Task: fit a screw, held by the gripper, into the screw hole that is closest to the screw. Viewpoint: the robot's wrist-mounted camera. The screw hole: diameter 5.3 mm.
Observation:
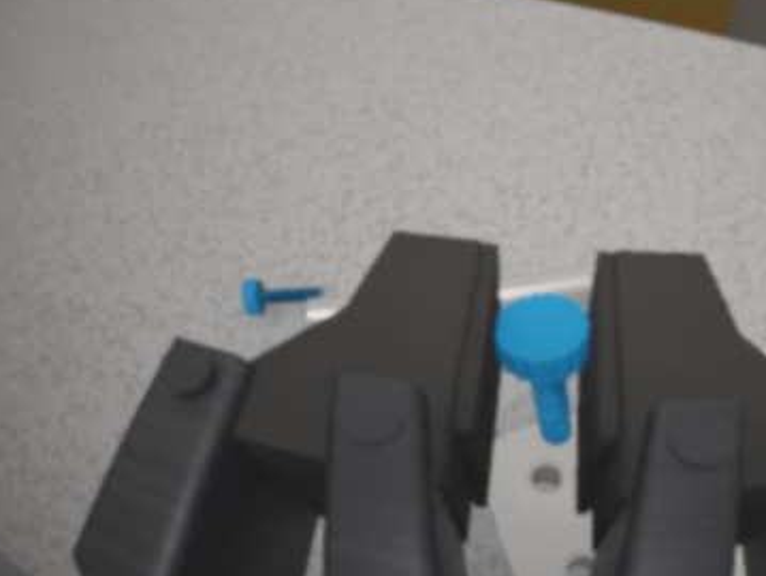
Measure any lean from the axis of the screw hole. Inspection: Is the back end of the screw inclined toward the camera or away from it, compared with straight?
The back end is inclined 8.6° away from the camera.
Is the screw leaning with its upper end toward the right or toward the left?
Its upper end is leaning toward the left.
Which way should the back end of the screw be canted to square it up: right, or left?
It should be canted right.
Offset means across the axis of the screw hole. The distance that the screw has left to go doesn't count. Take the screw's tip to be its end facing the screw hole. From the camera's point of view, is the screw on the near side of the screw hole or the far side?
The near side.
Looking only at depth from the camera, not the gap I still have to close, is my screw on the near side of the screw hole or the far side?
It's on the near side.
